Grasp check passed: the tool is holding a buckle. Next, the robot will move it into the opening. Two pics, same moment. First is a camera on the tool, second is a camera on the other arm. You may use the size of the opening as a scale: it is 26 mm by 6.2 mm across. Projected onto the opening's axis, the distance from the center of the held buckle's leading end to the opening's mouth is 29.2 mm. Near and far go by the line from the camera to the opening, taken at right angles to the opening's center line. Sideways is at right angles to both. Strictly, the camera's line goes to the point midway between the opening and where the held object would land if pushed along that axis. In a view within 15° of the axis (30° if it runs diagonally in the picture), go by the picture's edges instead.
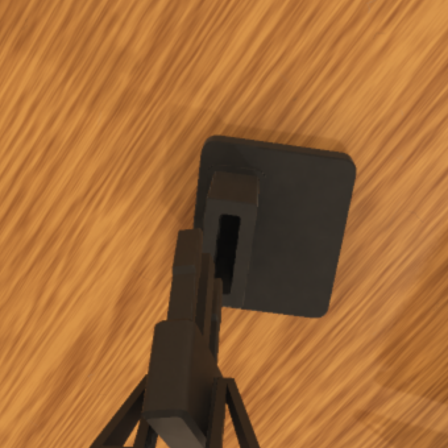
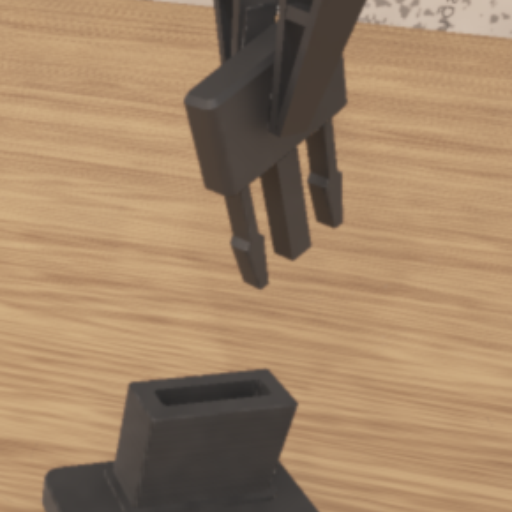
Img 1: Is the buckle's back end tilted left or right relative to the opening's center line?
right
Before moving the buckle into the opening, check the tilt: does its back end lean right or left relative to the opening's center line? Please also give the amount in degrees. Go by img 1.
5.6° right
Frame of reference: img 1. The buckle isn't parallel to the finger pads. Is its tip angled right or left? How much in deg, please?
1.4° left
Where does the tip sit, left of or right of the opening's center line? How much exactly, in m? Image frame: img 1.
0.006 m left
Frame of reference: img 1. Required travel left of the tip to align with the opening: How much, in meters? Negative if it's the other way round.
-0.006
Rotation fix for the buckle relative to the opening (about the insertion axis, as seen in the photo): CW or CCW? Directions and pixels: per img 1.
CW
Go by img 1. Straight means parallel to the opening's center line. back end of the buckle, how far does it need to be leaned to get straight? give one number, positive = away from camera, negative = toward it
-27.2°
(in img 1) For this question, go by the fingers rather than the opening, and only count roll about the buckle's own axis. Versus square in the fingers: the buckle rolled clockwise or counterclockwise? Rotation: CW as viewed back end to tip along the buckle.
counterclockwise
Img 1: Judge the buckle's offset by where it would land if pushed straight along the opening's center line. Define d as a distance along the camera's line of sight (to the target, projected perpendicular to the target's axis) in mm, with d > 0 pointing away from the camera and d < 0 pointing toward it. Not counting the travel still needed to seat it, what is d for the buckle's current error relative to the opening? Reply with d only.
-13
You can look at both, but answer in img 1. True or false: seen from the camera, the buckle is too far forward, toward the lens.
True
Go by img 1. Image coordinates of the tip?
(201, 258)
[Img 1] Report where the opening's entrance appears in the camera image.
(225, 255)
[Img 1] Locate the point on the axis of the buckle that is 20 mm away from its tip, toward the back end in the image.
(194, 334)
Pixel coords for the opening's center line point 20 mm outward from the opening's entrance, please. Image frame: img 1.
(219, 289)
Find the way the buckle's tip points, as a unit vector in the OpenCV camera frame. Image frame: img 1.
[0.00, -0.74, 0.67]
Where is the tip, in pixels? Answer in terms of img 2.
(292, 251)
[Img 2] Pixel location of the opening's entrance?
(213, 392)
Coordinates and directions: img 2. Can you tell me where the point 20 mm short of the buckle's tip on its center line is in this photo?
(279, 167)
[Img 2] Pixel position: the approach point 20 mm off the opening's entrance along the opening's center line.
(234, 309)
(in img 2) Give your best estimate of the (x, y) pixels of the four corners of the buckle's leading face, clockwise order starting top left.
(242, 281), (324, 214), (344, 221), (260, 290)
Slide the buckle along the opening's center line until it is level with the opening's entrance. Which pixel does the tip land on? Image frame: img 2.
(256, 374)
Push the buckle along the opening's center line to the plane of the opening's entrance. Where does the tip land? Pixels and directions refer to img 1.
(213, 212)
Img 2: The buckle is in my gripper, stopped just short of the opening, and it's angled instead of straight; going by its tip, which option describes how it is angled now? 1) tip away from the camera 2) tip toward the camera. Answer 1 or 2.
1
